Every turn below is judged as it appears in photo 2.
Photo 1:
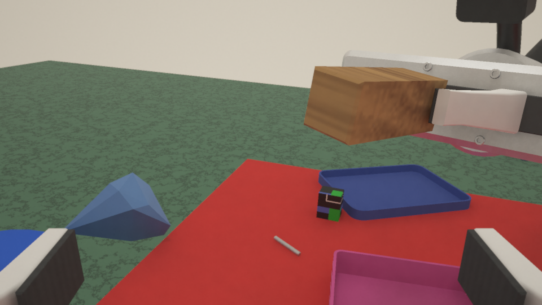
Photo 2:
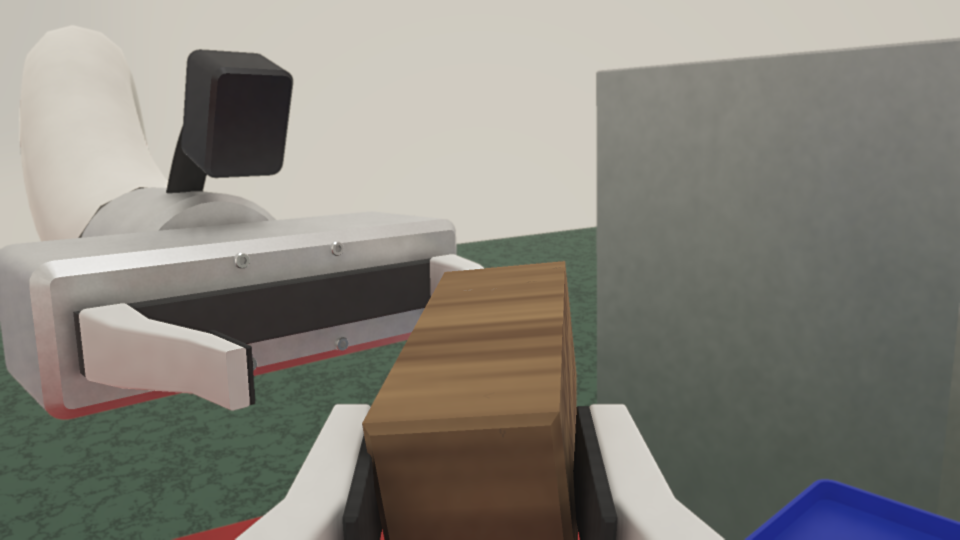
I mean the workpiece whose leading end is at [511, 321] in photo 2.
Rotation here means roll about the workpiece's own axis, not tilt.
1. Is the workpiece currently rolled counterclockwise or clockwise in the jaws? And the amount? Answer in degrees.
Counterclockwise, 7°
